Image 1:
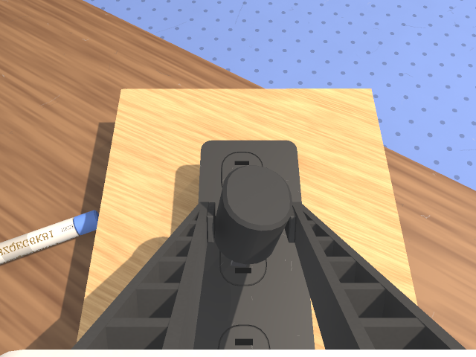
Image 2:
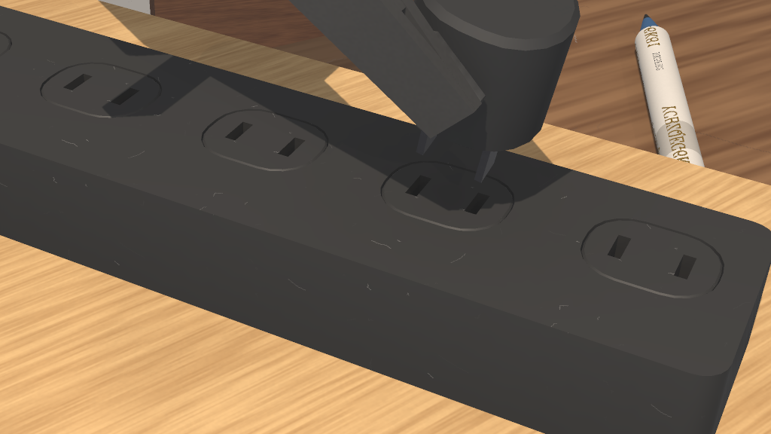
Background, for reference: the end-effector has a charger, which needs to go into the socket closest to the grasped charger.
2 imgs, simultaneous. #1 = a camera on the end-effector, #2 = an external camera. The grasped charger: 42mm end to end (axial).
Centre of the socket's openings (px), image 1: (243, 256)
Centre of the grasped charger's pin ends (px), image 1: (237, 251)
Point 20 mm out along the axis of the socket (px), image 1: (243, 241)
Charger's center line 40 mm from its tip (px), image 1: (257, 197)
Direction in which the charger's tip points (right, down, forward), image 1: [-0.17, 0.63, 0.76]
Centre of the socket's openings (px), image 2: (447, 194)
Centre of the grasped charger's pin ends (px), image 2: (454, 159)
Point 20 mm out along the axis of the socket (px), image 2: (455, 106)
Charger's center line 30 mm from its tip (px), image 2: (486, 44)
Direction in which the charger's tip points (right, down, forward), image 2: [-0.15, 0.65, 0.75]
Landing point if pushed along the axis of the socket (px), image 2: (451, 188)
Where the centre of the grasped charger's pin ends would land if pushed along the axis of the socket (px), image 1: (237, 256)
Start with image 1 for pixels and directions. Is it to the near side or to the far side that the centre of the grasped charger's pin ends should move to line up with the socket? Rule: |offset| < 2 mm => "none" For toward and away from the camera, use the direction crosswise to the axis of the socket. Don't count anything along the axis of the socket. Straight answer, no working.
none
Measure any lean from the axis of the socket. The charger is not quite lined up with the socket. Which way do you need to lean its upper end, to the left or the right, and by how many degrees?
To the left, 9°
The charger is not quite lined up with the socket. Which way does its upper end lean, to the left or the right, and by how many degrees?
To the right, 9°
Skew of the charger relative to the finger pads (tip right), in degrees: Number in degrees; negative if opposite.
-10
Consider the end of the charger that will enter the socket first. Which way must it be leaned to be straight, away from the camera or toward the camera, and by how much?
Away from the camera, 12°
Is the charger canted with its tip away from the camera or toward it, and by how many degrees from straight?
Tip toward the camera, 12°
